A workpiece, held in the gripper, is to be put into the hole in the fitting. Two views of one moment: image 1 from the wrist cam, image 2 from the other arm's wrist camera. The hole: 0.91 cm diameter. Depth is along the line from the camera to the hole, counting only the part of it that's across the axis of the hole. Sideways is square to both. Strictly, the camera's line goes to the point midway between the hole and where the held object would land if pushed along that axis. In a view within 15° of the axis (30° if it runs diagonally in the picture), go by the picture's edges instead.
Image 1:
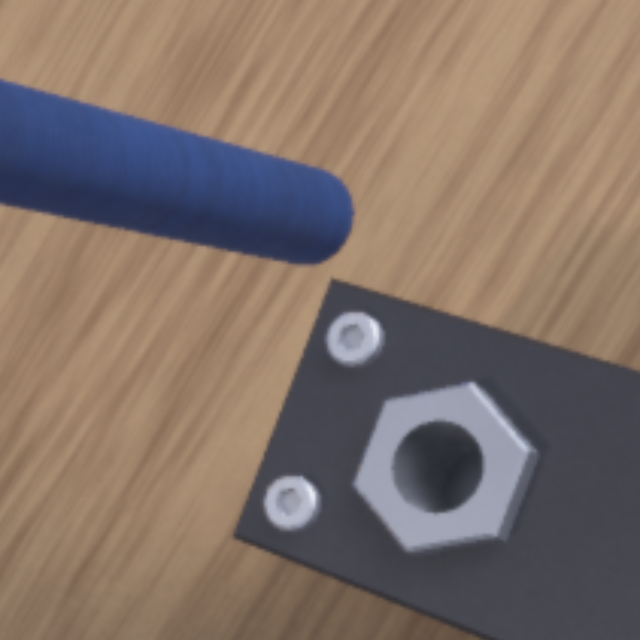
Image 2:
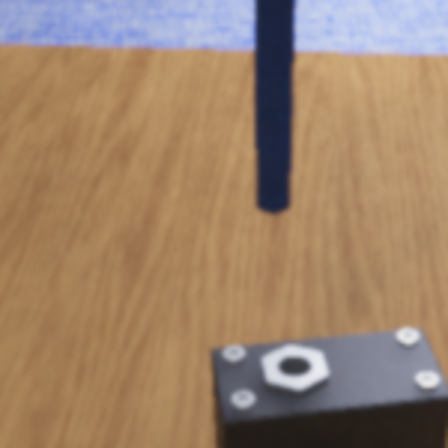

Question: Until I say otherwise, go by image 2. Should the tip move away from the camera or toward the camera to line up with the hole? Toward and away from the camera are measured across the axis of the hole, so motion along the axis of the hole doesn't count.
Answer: toward
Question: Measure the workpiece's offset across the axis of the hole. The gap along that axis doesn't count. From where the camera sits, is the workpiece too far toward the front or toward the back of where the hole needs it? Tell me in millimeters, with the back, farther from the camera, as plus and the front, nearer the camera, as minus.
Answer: +14 mm
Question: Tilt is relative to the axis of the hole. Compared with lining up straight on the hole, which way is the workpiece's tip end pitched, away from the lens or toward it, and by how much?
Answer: Away from the lens, 9°
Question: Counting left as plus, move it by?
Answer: -5 mm
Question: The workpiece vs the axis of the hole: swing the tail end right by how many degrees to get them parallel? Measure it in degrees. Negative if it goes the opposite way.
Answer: -1
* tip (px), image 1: x=308, y=216
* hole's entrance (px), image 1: x=437, y=466
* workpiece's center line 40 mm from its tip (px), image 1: x=37, y=151
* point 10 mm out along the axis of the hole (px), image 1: x=397, y=448
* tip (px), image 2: x=273, y=203
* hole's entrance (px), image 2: x=294, y=366
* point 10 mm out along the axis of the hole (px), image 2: x=295, y=333
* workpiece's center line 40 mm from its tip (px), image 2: x=274, y=41
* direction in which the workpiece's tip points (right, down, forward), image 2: [-0.03, 0.66, 0.75]
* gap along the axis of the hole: 37 mm
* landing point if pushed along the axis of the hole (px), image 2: x=273, y=331
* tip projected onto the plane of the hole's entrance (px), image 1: x=464, y=315
